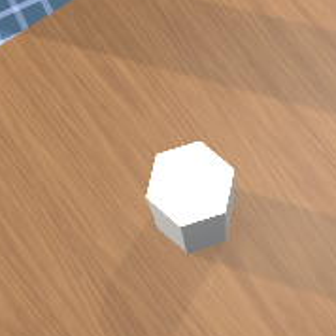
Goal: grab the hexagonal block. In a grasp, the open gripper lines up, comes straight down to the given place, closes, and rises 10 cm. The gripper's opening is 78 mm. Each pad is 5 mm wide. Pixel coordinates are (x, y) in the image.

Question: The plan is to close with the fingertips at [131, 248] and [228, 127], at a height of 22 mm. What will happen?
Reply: It's held firmly, and lifts cleanly.
